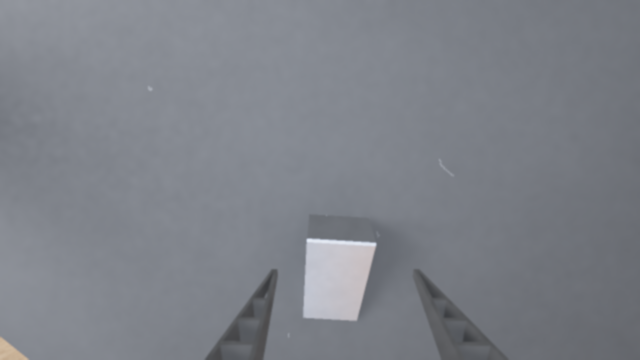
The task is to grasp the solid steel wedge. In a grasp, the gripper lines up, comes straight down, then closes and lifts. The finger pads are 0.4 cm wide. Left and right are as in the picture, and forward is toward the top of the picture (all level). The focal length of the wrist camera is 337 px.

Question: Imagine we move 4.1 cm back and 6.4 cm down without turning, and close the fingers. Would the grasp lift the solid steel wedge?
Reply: Yes.
